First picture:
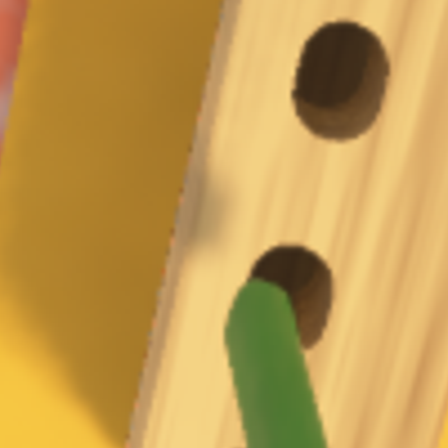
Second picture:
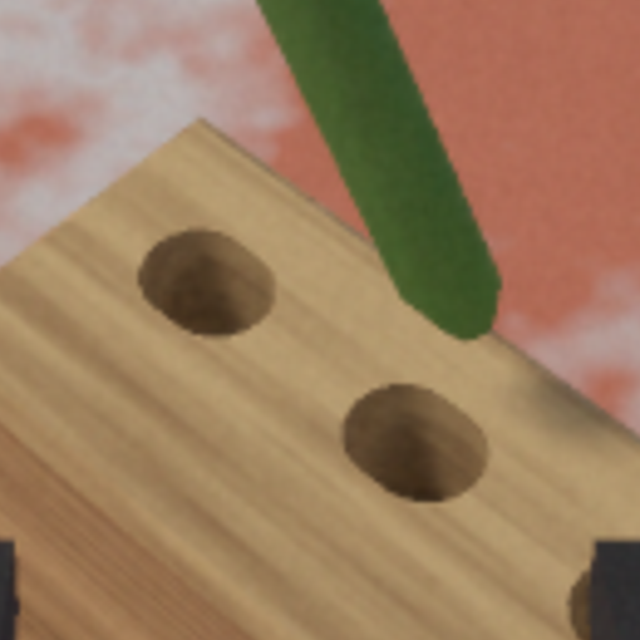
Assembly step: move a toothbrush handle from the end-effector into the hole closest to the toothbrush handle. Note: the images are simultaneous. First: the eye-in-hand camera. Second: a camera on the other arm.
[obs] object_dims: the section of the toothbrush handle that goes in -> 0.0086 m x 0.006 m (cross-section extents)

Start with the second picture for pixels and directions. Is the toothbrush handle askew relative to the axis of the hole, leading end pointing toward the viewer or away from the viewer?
toward
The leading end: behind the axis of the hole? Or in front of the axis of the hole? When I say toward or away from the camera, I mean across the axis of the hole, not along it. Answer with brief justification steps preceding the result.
Leading end at (464, 317), hole at (414, 442)
Gap along the axis ≈ 12.5 mm
Pushed straight in, it lands at (461, 417)
Its miss has a component of 25.4 px away from the viewer
Scale that way ≈ 10.67 px/mm
Offset = 25.4 / 10.67 = 2.4 mm
Answer: behind
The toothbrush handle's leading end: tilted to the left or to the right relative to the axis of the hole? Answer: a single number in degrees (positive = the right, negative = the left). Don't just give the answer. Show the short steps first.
Leading end at (464, 317)
20 mm back along its center line: (378, 131)
If it were straight, that would be at (469, 131)
The difference has a component of 90.5 px to the left
At about 15.03 px/mm, that's 90.5 / 15.03 = 6.0 mm
Its rear end leans asin(6.0 / 20) = 17° that way, so its leading end points to the right
Answer: 17
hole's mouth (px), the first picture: (287, 300)
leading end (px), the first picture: (252, 303)
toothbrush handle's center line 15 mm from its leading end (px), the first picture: (270, 377)
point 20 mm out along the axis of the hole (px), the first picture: (291, 338)
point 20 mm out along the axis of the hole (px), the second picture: (415, 277)
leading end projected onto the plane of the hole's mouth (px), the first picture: (251, 281)
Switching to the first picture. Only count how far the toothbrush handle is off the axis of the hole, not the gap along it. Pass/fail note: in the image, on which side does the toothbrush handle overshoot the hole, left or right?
Left
